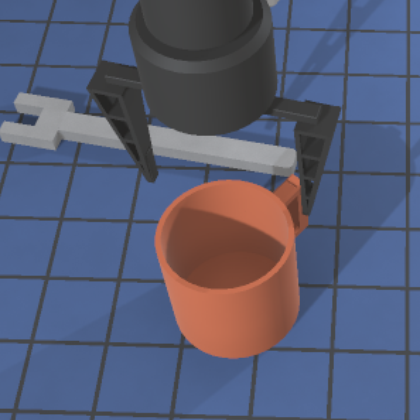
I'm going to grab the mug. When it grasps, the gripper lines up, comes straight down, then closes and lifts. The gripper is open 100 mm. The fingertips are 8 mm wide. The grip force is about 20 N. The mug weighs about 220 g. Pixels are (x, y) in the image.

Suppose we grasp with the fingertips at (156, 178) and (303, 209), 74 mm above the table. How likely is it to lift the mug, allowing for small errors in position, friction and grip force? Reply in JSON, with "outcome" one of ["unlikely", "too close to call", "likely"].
{"outcome": "unlikely"}
